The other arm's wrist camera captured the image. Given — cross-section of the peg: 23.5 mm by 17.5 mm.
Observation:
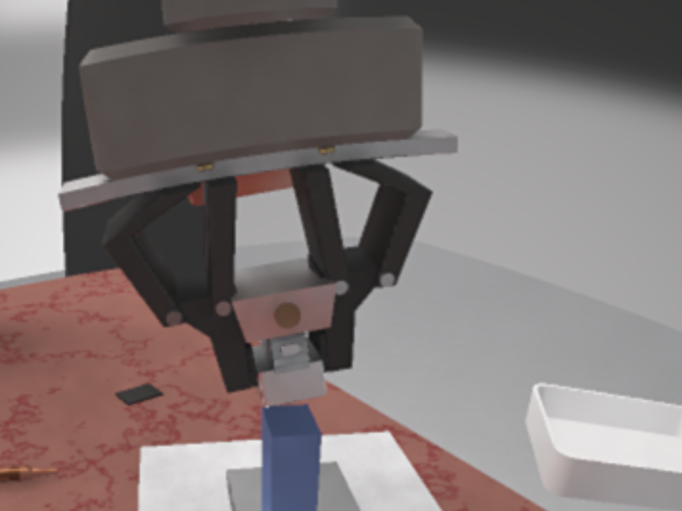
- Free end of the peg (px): (290, 419)
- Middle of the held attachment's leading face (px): (288, 386)
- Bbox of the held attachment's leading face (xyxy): [253, 367, 327, 408]
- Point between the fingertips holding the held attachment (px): (284, 364)
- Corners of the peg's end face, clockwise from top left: (261, 406), (307, 404), (322, 434), (271, 437)
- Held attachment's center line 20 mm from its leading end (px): (280, 332)
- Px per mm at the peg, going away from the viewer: 1.3
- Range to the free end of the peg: 21.6 cm
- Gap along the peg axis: 13 mm
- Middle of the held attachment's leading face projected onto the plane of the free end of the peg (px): (287, 418)
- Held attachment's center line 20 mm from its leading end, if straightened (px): (291, 332)
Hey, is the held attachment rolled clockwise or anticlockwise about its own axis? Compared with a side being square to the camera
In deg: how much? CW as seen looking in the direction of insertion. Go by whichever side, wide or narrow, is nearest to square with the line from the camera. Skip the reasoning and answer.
7 deg anticlockwise
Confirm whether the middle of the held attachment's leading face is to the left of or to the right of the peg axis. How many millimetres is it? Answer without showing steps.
1 mm left
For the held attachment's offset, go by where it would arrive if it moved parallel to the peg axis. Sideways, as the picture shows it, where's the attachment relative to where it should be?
Too far left
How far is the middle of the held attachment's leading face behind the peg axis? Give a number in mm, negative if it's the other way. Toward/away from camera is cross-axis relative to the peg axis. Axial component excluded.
1
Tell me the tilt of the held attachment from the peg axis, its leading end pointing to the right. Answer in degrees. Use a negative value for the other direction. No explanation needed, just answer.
10
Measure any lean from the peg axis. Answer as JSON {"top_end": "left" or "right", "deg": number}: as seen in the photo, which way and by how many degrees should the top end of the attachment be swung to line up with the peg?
{"top_end": "right", "deg": 10}
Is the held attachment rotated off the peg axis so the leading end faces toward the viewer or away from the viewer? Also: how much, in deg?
1 deg toward
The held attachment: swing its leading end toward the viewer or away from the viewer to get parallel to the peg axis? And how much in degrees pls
1 deg away
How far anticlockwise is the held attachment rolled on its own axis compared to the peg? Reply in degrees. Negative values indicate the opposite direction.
0
